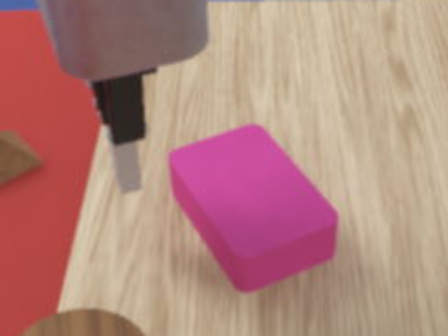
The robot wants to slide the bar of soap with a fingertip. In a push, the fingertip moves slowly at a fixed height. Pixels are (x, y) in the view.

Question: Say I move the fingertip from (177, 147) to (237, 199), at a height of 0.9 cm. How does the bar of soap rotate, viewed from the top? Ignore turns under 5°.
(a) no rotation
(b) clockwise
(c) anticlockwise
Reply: a
